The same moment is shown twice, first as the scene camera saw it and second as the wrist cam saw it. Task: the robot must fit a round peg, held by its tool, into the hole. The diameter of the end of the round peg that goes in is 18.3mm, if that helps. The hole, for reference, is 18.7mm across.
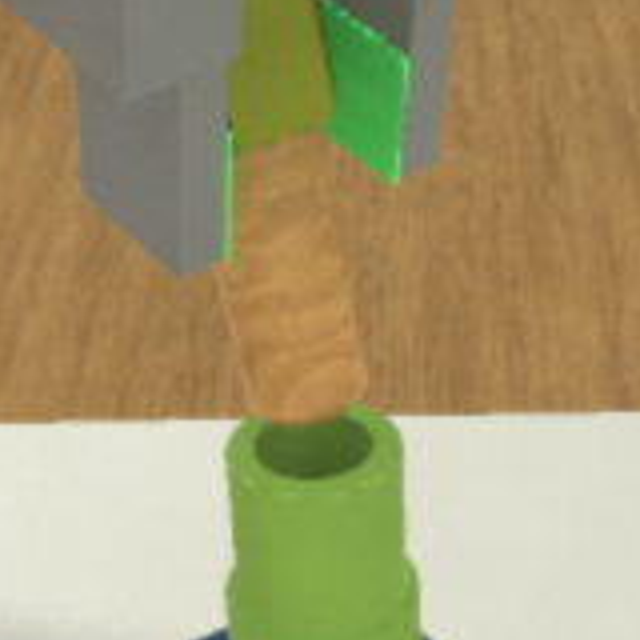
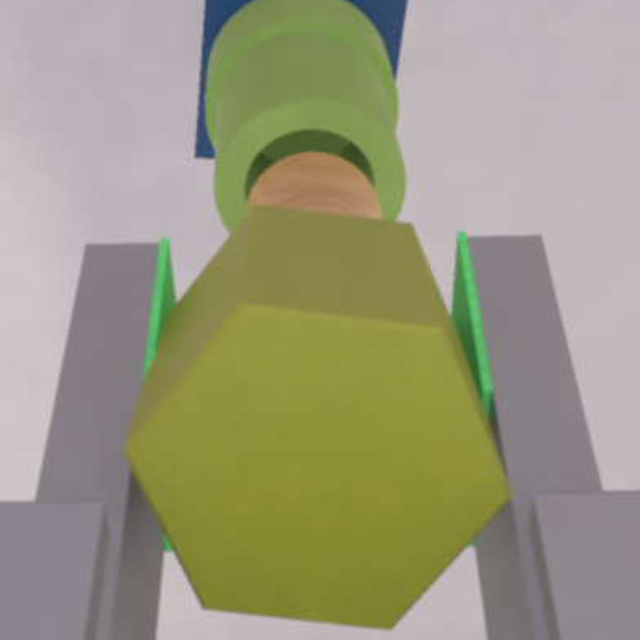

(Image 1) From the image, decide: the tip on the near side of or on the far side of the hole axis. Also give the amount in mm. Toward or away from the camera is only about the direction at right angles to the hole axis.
0 mm
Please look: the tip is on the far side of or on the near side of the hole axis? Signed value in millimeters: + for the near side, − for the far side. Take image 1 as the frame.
0
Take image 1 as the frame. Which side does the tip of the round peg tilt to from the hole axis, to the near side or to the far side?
near side
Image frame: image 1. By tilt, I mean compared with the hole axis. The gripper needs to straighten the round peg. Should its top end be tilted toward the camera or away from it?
toward
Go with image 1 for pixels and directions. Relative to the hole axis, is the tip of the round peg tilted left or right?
right
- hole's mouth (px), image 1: (313, 444)
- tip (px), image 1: (311, 404)
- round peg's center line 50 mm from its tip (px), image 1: (238, 91)
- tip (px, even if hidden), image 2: (312, 213)
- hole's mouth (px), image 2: (310, 189)
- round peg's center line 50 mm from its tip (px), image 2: (315, 356)
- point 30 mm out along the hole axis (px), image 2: (321, 301)
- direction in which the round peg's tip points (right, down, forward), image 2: [0.00, -0.28, 0.96]
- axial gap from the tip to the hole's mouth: 7 mm
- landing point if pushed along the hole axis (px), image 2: (310, 189)
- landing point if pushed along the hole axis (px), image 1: (313, 444)
